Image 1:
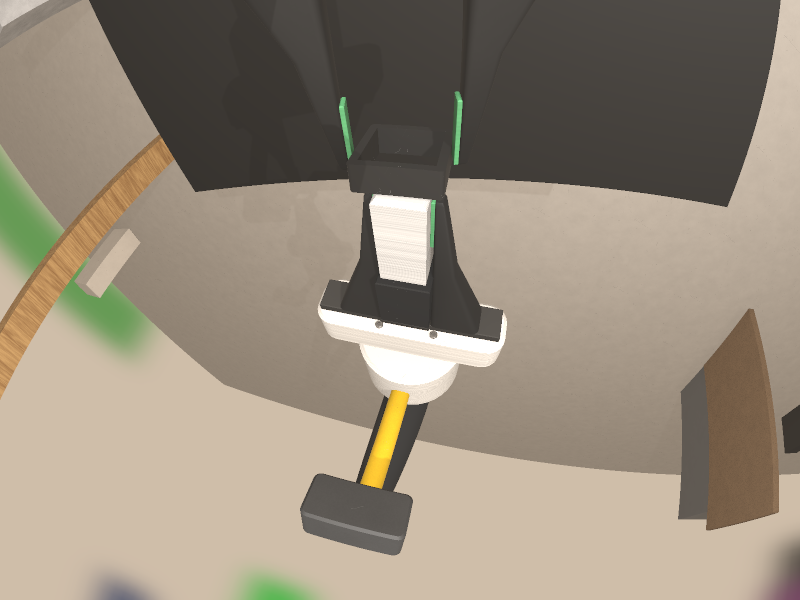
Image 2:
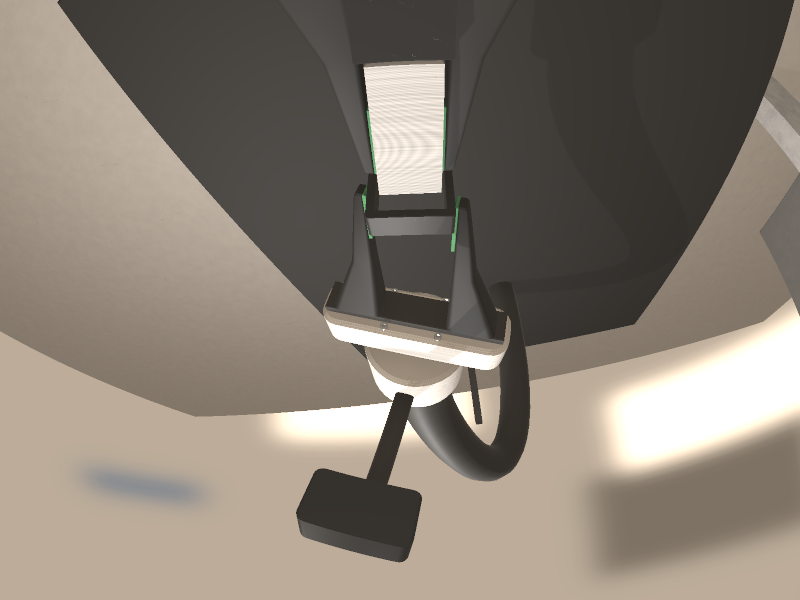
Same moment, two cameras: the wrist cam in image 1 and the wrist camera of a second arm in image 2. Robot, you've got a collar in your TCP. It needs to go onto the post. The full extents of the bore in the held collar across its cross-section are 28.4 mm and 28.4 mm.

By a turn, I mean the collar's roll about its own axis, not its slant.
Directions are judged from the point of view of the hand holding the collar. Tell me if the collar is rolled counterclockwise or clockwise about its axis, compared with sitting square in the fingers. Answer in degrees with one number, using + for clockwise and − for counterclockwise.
+13
